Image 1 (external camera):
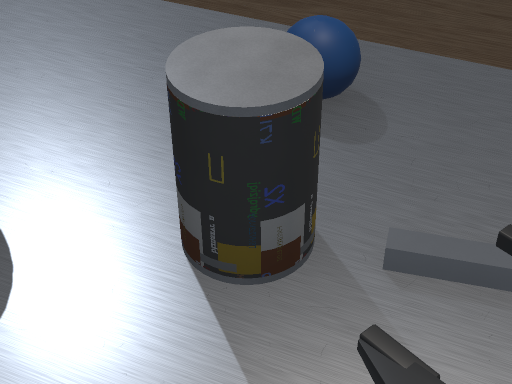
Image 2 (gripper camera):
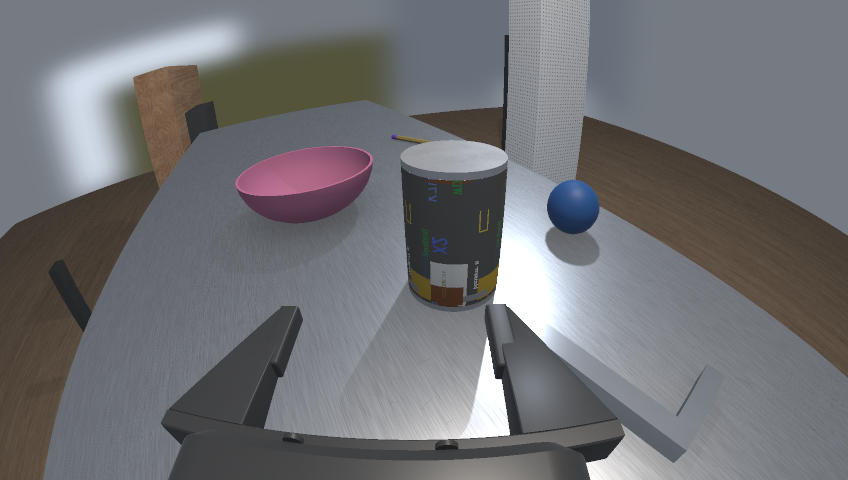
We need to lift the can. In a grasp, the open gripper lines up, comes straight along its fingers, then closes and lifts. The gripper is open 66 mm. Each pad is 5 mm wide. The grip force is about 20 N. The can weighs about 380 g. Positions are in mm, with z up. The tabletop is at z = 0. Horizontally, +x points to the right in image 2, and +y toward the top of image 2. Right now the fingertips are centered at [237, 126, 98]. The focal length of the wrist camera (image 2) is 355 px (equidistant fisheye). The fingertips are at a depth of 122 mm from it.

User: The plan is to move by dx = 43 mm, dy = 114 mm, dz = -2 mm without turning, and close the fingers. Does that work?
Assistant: No
